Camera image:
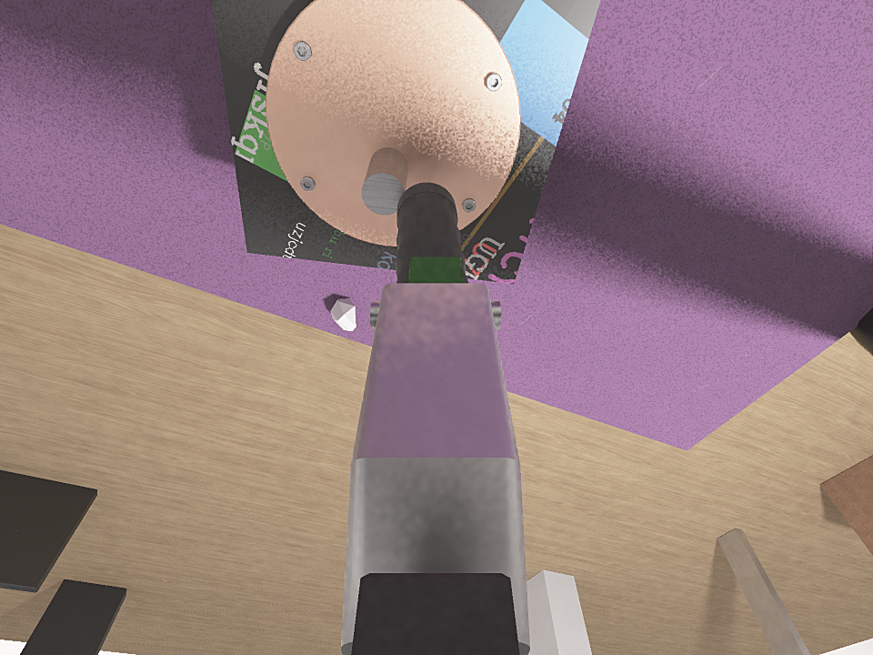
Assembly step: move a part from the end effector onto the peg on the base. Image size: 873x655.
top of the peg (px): (383, 194)
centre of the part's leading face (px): (426, 210)
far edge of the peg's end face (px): (382, 215)
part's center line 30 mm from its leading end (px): (429, 251)
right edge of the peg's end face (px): (405, 197)
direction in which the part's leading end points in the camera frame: [-0.05, -0.64, 0.76]
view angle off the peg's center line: 24 degrees
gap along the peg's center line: 1.1 mm
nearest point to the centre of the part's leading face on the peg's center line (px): (383, 196)
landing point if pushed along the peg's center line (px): (426, 209)
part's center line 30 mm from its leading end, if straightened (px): (426, 250)
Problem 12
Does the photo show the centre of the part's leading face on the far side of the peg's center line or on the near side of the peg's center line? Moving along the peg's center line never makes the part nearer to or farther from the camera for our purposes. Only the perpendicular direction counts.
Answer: far side
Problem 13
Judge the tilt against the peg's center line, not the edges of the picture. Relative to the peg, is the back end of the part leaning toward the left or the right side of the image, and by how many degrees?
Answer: Toward the right side, 2 degrees
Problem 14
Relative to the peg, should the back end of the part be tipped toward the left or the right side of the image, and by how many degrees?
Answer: Toward the left side, 2 degrees
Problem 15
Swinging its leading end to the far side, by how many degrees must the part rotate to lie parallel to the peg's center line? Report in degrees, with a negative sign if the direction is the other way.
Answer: 0
